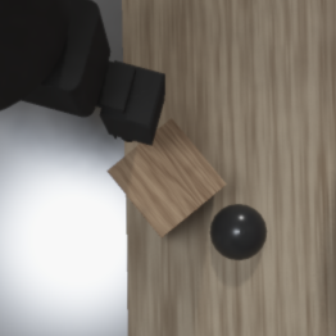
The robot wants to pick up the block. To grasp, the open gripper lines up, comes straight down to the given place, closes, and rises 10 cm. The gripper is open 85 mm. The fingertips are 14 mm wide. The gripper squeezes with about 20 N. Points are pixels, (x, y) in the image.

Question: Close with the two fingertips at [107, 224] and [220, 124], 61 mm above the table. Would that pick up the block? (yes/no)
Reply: yes
